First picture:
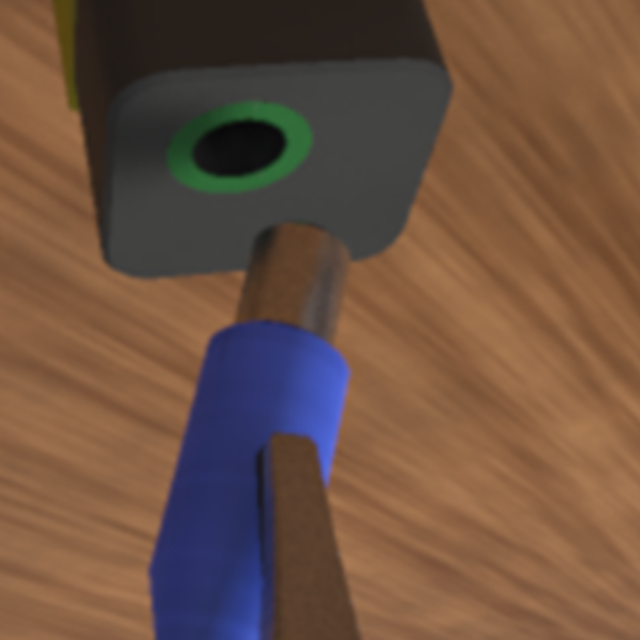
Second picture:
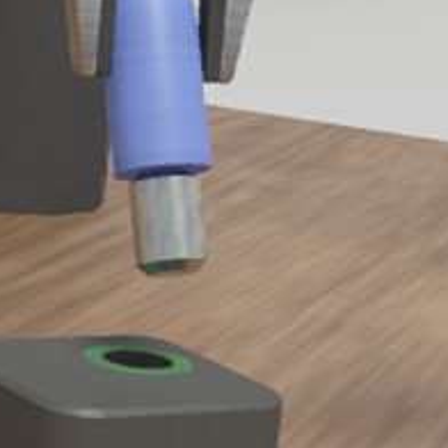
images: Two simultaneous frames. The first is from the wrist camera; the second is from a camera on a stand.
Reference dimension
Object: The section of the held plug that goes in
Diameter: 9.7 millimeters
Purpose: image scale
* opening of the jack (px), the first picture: (239, 148)
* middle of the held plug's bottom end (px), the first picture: (304, 242)
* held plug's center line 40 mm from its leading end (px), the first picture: (216, 622)
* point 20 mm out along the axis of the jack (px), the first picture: (276, 314)
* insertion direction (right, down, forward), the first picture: [-0.12, -0.92, 0.37]
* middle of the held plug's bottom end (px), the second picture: (172, 273)
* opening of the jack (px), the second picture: (137, 360)
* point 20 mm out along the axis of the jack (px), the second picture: (154, 217)
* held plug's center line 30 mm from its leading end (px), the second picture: (151, 58)
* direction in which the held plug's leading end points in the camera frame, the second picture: [0.10, 0.98, -0.19]
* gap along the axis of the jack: 13.0 mm
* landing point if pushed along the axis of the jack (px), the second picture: (161, 367)
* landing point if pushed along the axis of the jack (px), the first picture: (278, 137)
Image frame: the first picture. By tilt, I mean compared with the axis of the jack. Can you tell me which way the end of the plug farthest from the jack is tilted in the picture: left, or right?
Left
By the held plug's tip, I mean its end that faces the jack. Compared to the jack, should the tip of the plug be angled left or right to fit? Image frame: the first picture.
Left.
